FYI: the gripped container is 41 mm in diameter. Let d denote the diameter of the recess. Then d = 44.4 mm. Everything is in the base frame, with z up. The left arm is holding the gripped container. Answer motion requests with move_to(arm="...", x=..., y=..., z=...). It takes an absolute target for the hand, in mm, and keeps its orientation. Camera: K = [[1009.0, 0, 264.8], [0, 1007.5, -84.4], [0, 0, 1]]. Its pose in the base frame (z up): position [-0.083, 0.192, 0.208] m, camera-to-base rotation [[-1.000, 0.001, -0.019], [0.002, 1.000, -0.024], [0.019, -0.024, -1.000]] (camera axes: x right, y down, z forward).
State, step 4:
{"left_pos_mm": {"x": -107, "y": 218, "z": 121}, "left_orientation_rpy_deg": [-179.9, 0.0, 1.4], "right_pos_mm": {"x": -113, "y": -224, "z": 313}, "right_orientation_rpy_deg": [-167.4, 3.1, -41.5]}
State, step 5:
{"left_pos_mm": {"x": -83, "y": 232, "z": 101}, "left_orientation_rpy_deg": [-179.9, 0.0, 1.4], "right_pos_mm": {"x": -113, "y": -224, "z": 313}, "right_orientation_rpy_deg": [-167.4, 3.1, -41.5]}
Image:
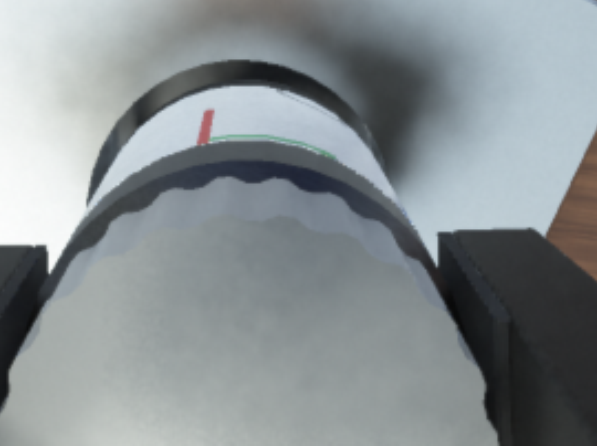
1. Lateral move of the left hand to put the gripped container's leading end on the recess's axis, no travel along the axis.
move_to(arm="left", x=-82, y=231, z=101)
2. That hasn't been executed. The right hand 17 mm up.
move_to(arm="right", x=-113, y=-224, z=330)
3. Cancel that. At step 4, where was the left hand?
{"x": -107, "y": 218, "z": 121}
